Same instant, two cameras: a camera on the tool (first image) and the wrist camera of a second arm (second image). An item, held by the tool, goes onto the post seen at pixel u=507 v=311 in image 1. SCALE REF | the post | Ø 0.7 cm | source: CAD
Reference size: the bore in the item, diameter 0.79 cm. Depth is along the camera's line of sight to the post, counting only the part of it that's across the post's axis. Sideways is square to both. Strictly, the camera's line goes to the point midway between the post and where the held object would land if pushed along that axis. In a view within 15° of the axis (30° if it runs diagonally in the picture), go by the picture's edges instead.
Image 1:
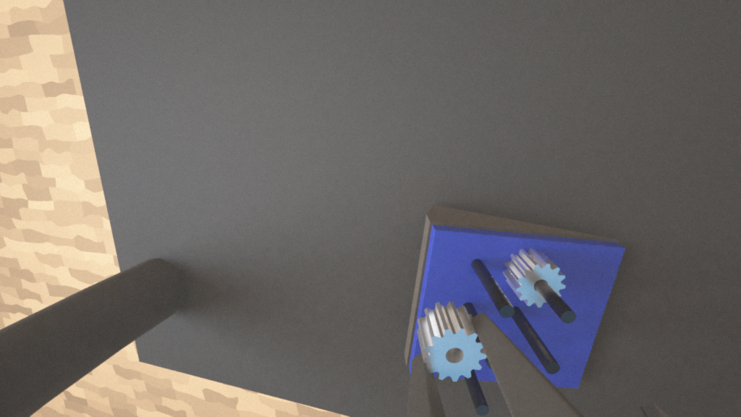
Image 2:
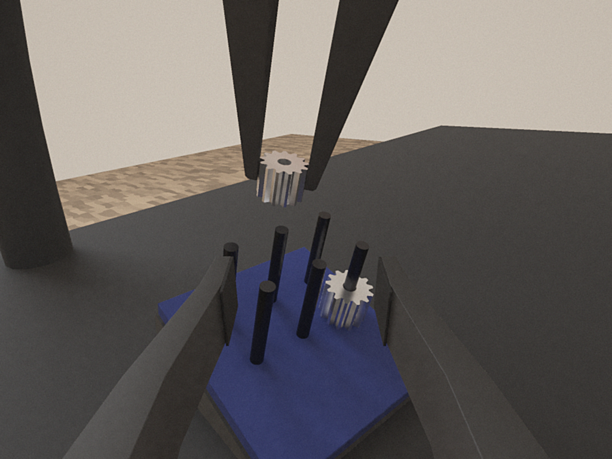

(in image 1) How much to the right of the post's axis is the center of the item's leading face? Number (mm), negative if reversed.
-29.5
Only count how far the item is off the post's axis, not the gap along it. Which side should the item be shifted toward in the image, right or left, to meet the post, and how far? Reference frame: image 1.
Right, 29.5 mm
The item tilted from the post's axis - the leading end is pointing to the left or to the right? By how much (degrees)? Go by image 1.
0°
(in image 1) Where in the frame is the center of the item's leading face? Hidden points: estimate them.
x=444, y=325
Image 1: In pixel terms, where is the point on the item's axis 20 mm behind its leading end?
x=454, y=353
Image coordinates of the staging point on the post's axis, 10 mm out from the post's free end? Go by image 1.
x=515, y=324
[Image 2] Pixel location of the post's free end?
x=324, y=215
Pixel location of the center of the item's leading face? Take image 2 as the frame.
x=279, y=194
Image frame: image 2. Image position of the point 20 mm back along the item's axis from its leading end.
x=284, y=163
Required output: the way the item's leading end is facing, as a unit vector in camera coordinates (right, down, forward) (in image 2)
[-0.16, 0.80, 0.58]
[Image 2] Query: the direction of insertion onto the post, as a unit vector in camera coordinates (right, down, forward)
[-0.16, 0.80, 0.58]
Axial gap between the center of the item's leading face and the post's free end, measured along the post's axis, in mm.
0.1 mm
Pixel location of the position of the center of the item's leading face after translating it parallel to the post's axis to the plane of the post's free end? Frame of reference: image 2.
x=279, y=194
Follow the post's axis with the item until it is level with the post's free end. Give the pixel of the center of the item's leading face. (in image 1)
x=444, y=325
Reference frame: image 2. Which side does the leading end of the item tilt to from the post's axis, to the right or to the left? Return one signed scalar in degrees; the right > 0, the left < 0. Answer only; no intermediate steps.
0
